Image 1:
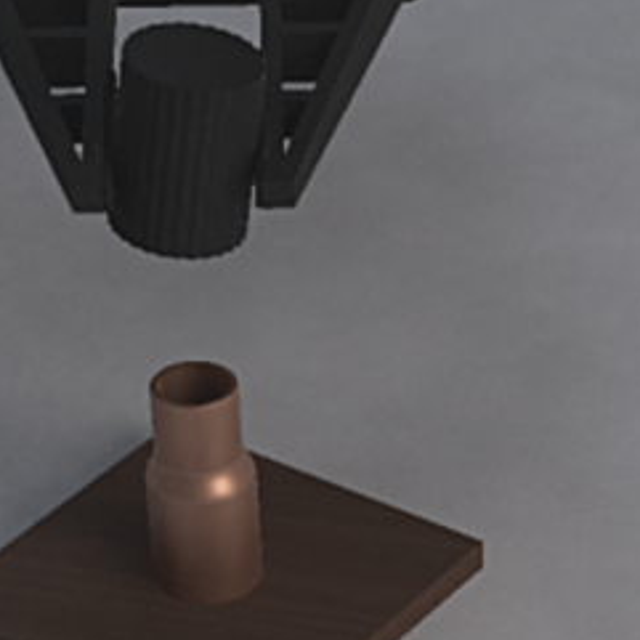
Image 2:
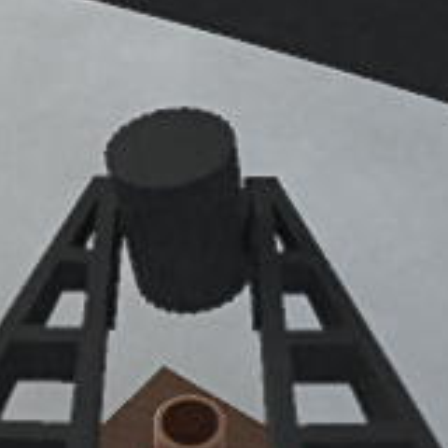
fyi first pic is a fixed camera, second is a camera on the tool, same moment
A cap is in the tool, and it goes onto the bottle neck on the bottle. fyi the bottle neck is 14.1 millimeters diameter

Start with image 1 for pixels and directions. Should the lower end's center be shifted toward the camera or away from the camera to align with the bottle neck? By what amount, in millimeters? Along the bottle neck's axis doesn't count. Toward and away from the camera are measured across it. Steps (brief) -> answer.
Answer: Image 1: lower end at (177, 223), bottle neck at (193, 383)
Image 2: lower end at (194, 271), bottle neck at (190, 422)
Let g be the gap along the axis, d the offset away from image 1's camera, and s the offset to the right in image 1
s ≈ -0.6 mm
In image 1 it looks 23.9 mm out along the axis: 0.84 g + 0.54 d = 23.9
In image 2 it looks 26.4 mm out along the axis: 0.6 g - 0.8 d - 0.06 s = 26.4
Solving: g = 33.5 mm, d = -7.8 mm
Answer: away, 7.8 mm
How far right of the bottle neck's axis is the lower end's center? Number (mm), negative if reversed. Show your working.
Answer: Lower end at (177, 223), bottle neck at (193, 383)
Gap along the axis ≈ 33.4 mm
Pushed straight on, it lands at (191, 411)
Its miss has a component of 4.0 px left
Scale that way ≈ 6.44 px/mm
Offset = 4.0 / 6.44 = 0.6 mm
Answer: -0.6
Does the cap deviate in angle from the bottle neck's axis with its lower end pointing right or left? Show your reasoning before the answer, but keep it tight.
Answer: Lower end at (177, 223)
20 mm back along its center line: (189, 104)
If it were straight, that would be at (168, 103)
The difference has a component of 21.4 px right
At about 6.92 px/mm, that's 21.4 / 6.92 = 3.1 mm
Its upper end leans asin(3.1 / 20) = 9° that way, so its lower end points left
Answer: left
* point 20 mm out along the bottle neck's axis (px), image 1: (185, 273)
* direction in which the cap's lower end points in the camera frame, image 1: [-0.19, 0.76, 0.62]
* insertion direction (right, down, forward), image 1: [-0.04, 0.76, 0.64]
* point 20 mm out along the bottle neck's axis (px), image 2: (191, 355)
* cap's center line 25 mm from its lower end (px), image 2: (172, 158)
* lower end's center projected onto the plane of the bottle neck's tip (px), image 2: (191, 390)
